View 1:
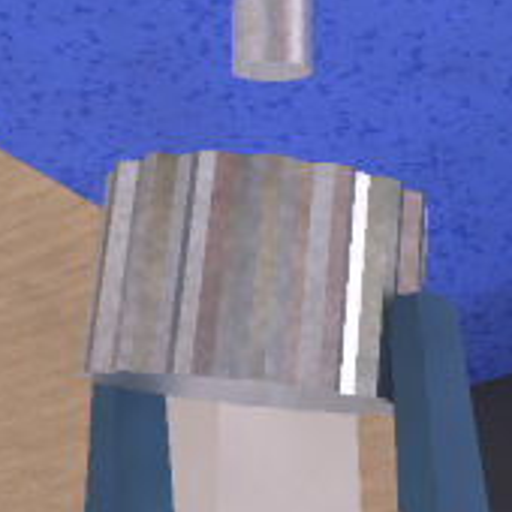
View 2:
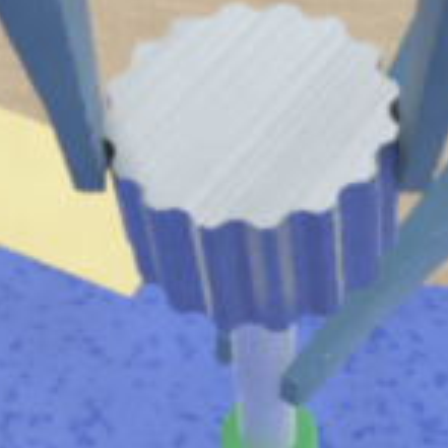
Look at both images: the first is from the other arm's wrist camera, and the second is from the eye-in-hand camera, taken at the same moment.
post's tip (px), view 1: (271, 71)
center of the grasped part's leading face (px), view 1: (267, 191)
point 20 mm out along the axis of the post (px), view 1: (270, 278)
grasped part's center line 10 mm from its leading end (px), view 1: (256, 299)
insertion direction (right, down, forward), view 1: [0.00, -0.93, 0.36]
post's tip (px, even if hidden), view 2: (259, 282)
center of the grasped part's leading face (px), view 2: (262, 217)
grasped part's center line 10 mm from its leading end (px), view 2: (255, 160)
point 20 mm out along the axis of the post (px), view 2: (254, 190)
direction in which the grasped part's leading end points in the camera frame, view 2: [0.06, 0.61, 0.79]
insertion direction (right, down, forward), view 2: [0.01, 0.54, 0.84]
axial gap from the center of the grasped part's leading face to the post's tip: 12.1 mm
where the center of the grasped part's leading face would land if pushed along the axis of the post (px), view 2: (264, 271)
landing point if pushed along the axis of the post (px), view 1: (268, 67)
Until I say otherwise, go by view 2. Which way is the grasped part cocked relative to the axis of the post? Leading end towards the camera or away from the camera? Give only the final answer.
towards
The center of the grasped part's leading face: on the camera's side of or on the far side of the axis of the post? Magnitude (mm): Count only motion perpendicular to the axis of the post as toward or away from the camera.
1.4 mm to the far side
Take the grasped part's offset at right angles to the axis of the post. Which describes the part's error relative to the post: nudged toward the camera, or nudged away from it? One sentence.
It's nudged away from the camera.
